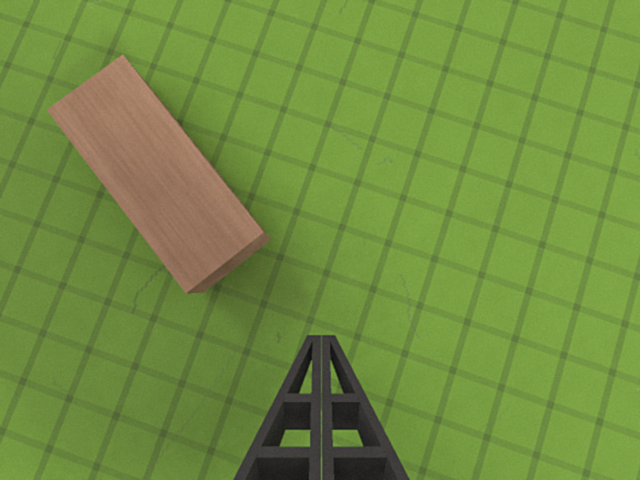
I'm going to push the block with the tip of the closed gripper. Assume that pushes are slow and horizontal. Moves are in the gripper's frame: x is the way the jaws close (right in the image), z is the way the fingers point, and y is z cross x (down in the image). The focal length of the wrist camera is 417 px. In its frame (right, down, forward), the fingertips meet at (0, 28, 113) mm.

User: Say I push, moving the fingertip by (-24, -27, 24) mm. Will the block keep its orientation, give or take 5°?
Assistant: No.
